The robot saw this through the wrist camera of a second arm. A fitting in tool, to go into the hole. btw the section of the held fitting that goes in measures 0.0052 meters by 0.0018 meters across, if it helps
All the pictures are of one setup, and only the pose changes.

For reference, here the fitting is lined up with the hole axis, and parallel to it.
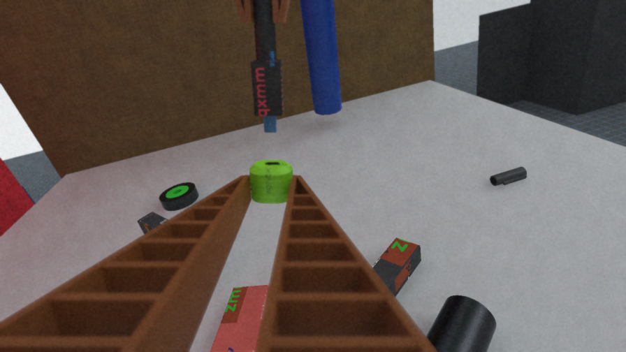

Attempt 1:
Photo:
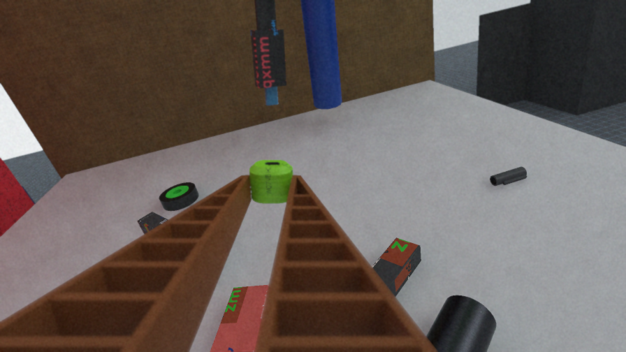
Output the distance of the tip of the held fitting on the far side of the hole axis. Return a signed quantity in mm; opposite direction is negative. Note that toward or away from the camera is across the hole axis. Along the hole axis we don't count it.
3.6
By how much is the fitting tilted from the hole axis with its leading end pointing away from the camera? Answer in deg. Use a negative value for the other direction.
1
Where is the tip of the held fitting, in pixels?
[272, 104]

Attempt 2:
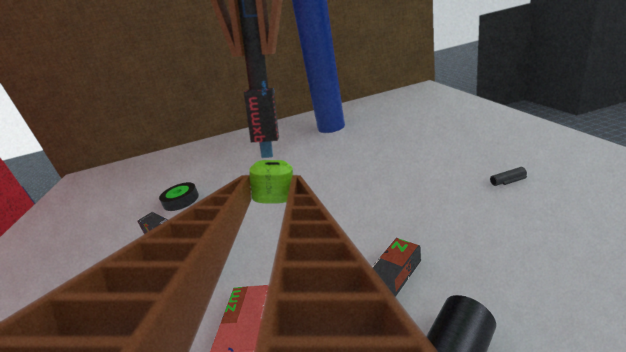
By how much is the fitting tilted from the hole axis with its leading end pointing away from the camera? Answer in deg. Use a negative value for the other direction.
-4
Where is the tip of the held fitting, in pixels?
[267, 157]

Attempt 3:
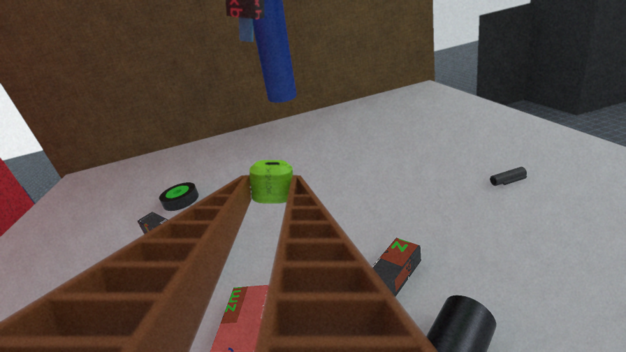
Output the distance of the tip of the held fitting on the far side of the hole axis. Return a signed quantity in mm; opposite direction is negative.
-6.3
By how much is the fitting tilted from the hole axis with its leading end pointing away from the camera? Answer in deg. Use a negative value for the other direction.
6
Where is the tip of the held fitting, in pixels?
[246, 41]

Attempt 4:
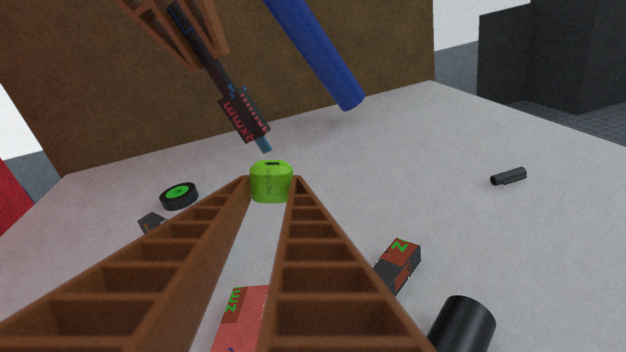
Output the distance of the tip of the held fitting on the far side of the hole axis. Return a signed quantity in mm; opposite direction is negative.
1.5
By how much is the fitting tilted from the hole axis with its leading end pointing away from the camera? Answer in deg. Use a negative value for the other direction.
-6
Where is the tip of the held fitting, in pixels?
[267, 151]

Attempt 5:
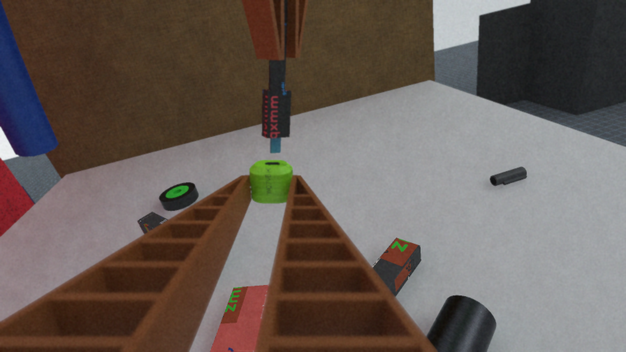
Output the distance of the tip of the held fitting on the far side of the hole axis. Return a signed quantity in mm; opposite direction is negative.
11.2
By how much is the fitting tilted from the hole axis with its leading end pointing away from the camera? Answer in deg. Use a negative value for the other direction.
-6
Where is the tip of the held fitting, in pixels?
[275, 152]
